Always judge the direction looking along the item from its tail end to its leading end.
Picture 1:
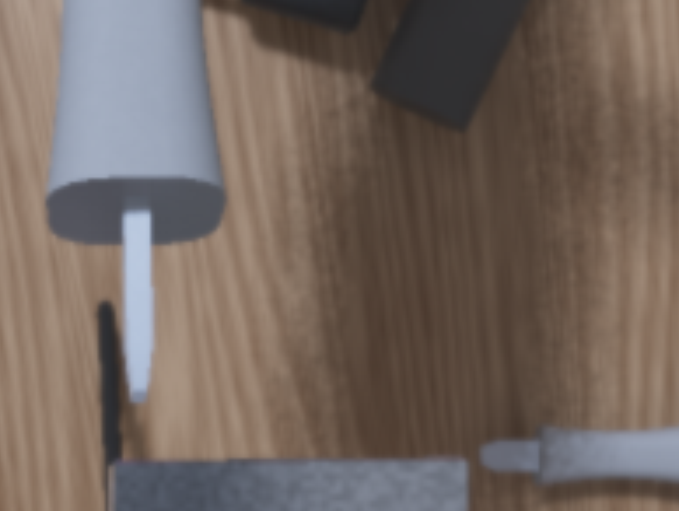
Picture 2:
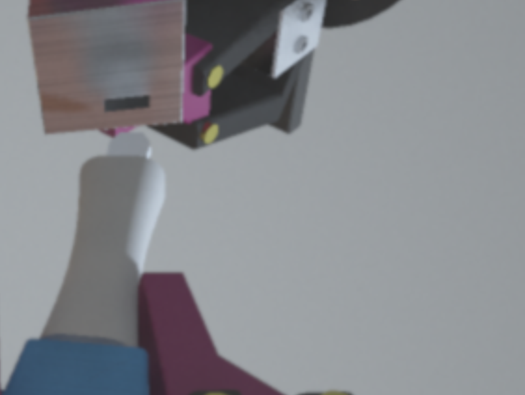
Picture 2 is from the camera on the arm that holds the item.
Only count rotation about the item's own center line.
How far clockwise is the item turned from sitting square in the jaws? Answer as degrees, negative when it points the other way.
-11
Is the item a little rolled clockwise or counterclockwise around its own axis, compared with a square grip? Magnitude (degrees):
Counterclockwise, 11°
